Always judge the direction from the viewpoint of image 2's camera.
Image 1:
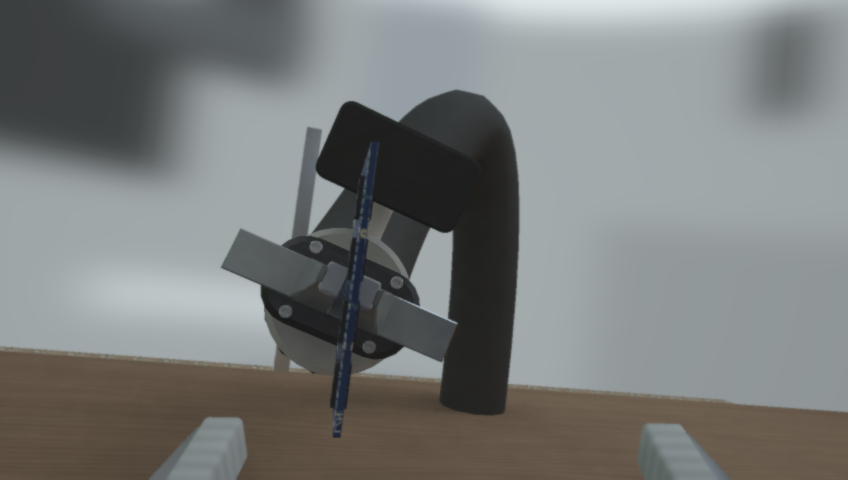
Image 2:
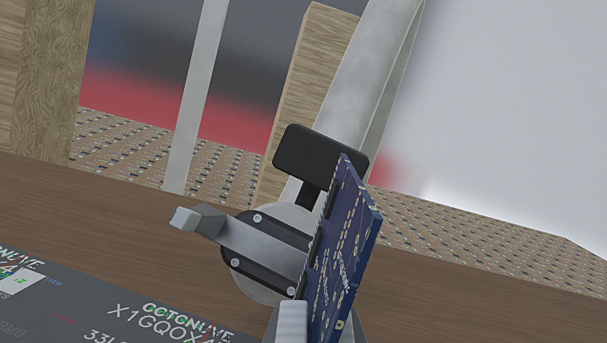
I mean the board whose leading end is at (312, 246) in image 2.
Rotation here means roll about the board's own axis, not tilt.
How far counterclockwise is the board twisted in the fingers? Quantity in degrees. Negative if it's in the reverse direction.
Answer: -17

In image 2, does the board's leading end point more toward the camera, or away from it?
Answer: away
